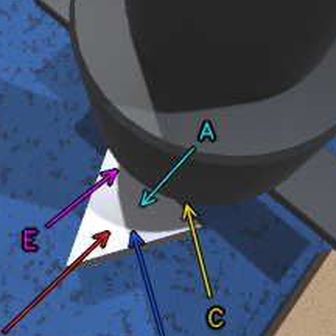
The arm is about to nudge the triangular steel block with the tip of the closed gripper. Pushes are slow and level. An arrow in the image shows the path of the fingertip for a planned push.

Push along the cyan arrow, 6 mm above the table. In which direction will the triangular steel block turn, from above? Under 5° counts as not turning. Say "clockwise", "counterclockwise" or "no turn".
no turn
